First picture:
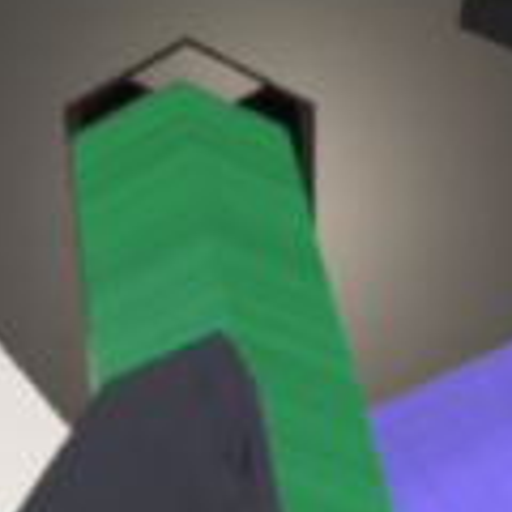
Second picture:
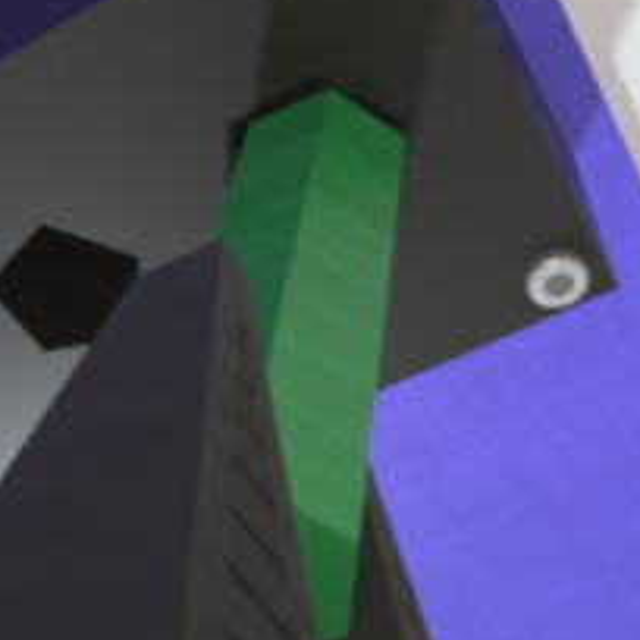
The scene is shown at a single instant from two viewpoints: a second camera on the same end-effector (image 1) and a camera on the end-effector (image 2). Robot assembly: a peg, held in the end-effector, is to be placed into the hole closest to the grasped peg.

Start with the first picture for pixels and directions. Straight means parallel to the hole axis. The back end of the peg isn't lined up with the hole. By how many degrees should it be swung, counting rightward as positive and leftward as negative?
-8°

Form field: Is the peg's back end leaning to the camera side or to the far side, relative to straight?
The back end leans 2° to the far side.

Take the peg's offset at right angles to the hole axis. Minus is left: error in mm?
-1 mm

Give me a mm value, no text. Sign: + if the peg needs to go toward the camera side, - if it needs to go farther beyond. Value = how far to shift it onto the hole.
1

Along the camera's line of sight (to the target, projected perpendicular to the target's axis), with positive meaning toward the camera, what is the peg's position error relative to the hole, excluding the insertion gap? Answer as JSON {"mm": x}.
{"mm": -1}

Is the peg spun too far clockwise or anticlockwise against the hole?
clockwise

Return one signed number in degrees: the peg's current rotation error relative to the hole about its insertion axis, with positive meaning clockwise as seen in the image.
2
